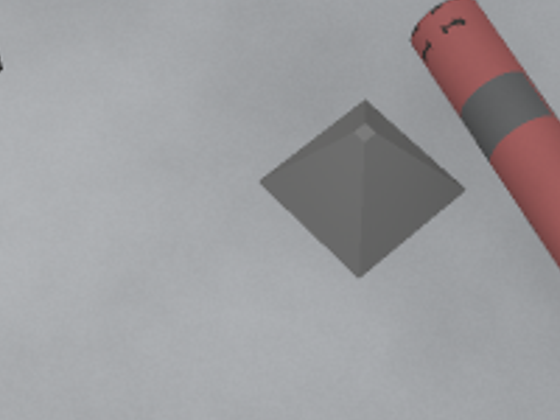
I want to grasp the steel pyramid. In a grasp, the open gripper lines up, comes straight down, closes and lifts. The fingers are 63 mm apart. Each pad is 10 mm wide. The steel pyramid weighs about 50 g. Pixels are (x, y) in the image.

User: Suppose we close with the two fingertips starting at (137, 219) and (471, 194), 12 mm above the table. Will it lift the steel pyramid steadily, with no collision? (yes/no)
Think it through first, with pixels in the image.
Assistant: Way in: clear.
The fingers overlap it by 3 mm from their tips.
They meet a corner or a slope.
That's too steep for friction to hold.
Answer: no
